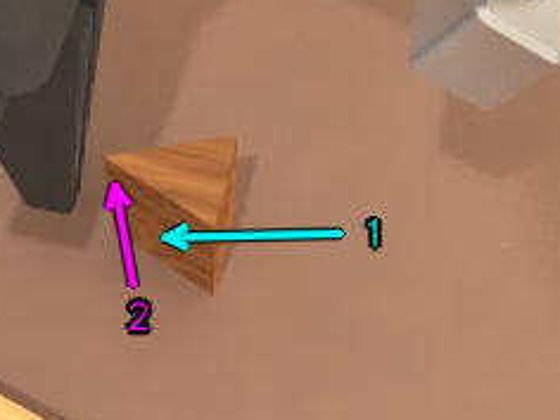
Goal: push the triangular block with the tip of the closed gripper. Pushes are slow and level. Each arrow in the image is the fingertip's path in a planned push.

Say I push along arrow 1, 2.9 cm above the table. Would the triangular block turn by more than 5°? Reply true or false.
true
